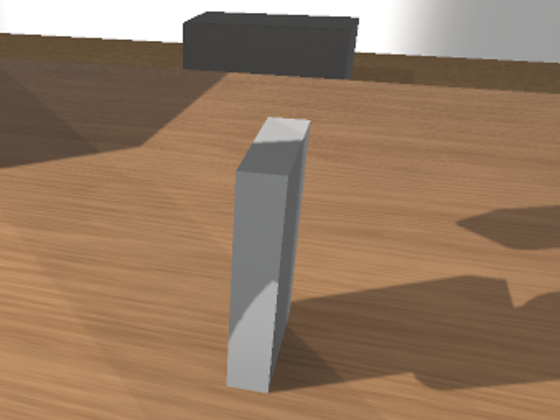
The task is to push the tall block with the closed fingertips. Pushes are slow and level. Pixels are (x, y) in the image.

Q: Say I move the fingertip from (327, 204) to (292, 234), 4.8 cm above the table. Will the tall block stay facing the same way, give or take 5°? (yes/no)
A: yes
